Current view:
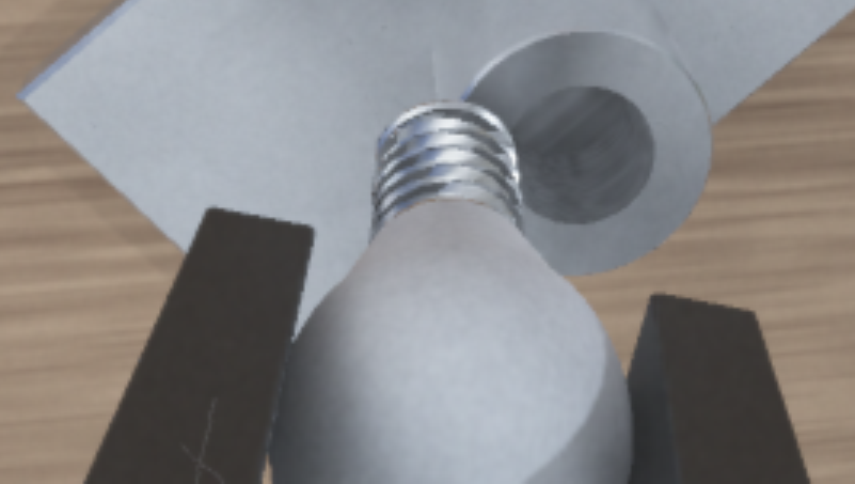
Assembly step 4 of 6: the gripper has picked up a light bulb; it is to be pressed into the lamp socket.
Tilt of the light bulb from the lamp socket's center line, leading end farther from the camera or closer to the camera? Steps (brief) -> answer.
If it were straight, the light bulb would be seen about 29° from end-on
It's seen about 40° from end-on
Its back end leans 40 - 29 = 11° farther from the camera, so its leading end points closer to the camera
=> closer
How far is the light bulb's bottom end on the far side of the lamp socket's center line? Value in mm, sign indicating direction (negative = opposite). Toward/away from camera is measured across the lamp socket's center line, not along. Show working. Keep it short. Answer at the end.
Leading end at (445, 154), lamp socket at (580, 155)
Gap along the axis ≈ 2.4 mm
Pushed straight in, it lands at (444, 142)
Its miss has a component of 43.0 px closer to the camera
Scale that way ≈ 9.27 px/mm
Offset = 43.0 / 9.27 = 4.6 mm
=> -4.6
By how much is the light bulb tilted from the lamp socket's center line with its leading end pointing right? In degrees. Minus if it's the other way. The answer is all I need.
4
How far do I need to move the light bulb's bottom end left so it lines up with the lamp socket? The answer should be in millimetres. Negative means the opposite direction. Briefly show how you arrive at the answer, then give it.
Leading end at (445, 154), lamp socket at (580, 155)
Gap along the axis ≈ 2.4 mm
Pushed straight in, it lands at (444, 142)
Its miss has a component of 131.2 px left
Scale that way ≈ 10.2 px/mm
Offset = 131.2 / 10.2 = 12.9 mm
=> -12.9
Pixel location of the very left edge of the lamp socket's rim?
(506, 172)
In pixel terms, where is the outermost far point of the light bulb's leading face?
(458, 208)
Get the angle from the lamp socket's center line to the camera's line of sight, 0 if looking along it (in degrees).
30 degrees
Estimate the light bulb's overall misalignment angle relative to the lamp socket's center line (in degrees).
11 degrees
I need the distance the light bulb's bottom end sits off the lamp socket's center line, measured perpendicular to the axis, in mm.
13.7 mm
